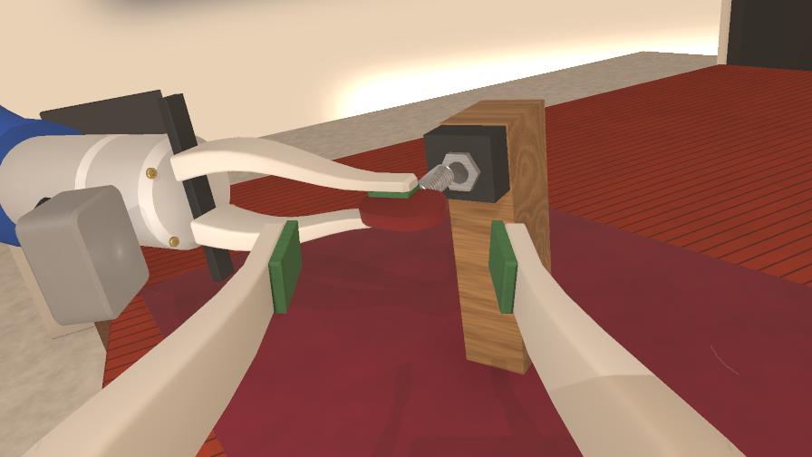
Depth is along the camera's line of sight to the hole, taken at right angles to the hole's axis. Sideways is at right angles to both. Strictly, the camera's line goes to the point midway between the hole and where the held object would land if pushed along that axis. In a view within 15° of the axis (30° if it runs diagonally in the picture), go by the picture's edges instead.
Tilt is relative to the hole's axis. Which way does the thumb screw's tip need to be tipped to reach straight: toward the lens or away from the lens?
Away from the lens, by 3.4°.
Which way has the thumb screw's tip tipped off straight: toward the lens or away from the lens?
Toward the lens, by 3.4°.
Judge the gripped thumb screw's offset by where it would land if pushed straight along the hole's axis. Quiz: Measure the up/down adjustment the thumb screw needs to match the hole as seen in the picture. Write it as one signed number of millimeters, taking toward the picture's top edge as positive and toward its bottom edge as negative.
-2.8 mm
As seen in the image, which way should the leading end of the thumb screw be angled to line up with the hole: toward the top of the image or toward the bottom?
bottom
